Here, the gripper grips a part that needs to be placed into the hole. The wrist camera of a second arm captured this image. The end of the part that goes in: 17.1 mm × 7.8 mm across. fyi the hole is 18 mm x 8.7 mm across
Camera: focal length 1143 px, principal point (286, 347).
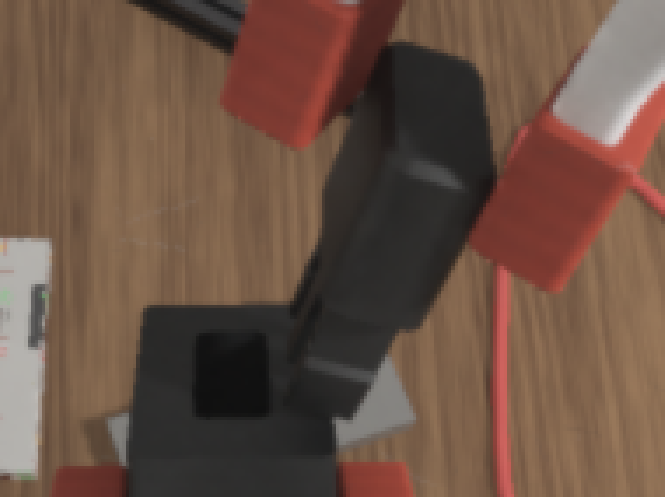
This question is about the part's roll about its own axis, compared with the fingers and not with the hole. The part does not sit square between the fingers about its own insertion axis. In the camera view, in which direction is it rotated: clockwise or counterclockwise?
Counterclockwise

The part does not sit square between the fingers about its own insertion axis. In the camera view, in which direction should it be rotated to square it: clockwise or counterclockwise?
Clockwise

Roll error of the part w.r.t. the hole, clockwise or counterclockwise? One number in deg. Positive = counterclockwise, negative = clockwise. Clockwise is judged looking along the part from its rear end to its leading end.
-3

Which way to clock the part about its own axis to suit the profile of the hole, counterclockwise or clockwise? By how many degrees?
counterclockwise, 3°

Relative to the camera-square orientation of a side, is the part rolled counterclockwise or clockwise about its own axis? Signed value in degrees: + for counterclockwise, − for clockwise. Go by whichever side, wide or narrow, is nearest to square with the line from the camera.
17

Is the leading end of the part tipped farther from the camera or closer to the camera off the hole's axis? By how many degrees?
farther, 13°

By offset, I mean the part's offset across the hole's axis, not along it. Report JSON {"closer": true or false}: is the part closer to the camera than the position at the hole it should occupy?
{"closer": true}

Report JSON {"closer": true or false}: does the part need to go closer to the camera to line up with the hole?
{"closer": false}

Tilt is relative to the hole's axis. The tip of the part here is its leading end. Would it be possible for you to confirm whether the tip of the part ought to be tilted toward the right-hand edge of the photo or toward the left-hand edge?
It ought to be tilted toward the right-hand edge.

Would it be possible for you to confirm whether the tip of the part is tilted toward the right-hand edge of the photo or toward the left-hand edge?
It is tilted toward the left-hand edge.

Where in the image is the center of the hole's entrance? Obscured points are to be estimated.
(231, 372)

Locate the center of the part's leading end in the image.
(319, 362)

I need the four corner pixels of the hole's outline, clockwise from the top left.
(195, 331), (267, 331), (272, 418), (191, 419)

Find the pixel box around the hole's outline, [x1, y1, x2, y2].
[191, 331, 272, 419]

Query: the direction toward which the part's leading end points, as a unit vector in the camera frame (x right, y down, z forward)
[-0.29, 0.67, 0.69]

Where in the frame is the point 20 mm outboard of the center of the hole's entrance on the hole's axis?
(230, 213)

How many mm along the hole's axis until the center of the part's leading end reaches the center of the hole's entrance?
3 mm

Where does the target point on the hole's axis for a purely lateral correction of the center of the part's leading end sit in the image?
(231, 351)
